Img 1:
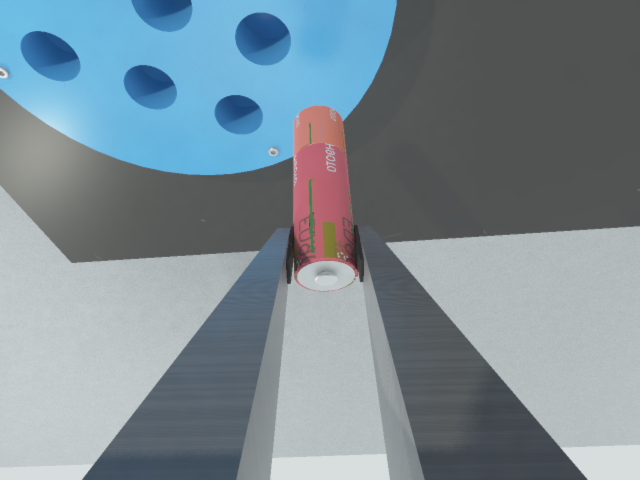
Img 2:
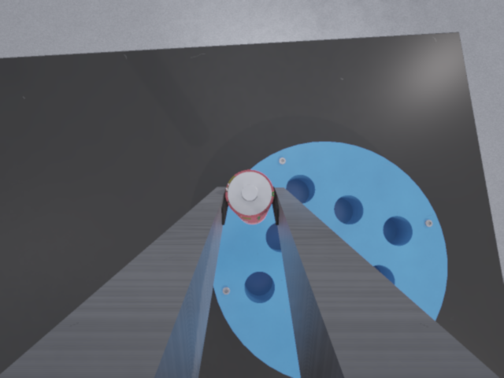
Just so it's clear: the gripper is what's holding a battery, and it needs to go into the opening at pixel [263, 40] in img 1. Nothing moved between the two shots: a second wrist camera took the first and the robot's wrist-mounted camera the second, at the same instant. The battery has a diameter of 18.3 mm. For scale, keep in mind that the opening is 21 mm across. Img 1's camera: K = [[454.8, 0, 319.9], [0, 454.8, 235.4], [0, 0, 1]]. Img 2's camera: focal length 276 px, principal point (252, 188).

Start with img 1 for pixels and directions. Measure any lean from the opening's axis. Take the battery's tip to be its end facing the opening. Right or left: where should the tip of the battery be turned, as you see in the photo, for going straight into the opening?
right

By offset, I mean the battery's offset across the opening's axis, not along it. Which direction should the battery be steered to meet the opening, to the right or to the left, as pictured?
It should be steered to the left.

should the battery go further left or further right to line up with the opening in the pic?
further left

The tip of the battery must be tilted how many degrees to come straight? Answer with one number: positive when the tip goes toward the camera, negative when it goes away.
-1.8°

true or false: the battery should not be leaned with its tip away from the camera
false

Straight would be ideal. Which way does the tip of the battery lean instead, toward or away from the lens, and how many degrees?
Toward the lens, 1.8°

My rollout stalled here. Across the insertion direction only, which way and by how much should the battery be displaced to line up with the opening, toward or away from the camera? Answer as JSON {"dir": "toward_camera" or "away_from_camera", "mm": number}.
{"dir": "toward_camera", "mm": 15}

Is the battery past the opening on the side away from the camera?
Yes

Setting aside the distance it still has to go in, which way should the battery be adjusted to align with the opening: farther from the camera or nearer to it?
Nearer
